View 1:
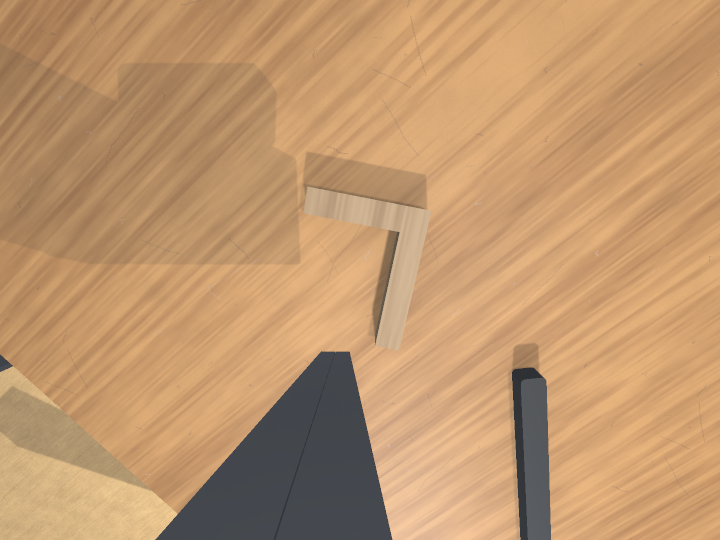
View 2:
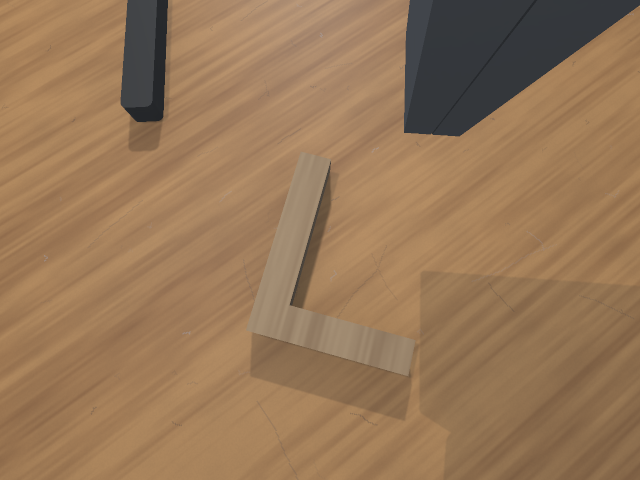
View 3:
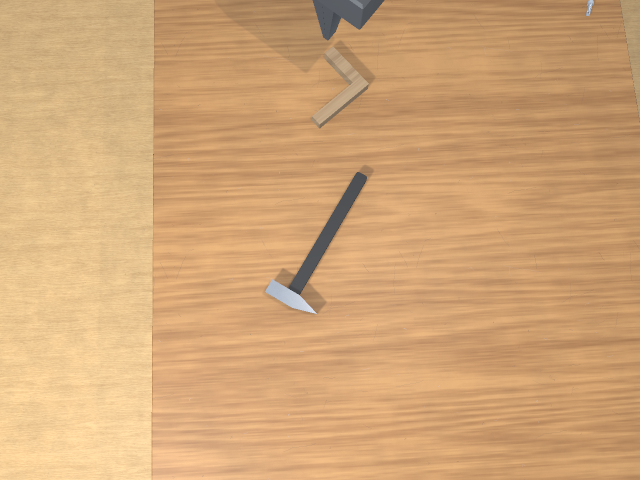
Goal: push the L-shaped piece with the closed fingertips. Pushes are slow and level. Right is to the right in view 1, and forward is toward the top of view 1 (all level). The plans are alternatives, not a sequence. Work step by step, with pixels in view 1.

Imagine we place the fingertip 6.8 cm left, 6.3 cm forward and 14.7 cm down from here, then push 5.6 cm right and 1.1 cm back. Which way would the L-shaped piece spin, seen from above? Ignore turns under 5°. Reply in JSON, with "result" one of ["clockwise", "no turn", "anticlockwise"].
Center of mass: (383, 251)
Path: (258, 180) to (339, 196)
Looking along the push, its line passes 3.2 cm left of the center of mass.
Pushing on the left turns it clockwise.
Answer: {"result": "clockwise"}

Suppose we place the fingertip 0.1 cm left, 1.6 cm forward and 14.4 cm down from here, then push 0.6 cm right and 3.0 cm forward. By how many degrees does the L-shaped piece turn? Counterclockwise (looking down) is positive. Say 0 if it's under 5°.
Center of mass: (383, 251)
Path: (356, 249) to (365, 206)
Looking along the push, its line passes 1.9 cm left of the center of mass.
Pushing on the left turns it clockwise.
Answer: -11

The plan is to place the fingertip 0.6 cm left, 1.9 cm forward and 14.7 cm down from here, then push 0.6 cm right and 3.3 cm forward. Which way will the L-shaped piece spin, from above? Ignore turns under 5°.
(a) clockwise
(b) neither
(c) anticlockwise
Center of mass: (383, 251)
Path: (348, 245) to (357, 198)
Looking along the push, its line passes 2.5 cm left of the center of mass.
Pushing on the left turns it clockwise.
Answer: a

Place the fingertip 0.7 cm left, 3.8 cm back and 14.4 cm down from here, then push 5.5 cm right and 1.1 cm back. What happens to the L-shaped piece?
Center of mass: (383, 251)
Path: (347, 322) to (422, 337)
Looking along the push, its line passes 5.6 cm right of the center of mass.
Pushing on the right turns it counterclockwise.
Answer: It slides, and turns counterclockwise by about 25° (seen from above).
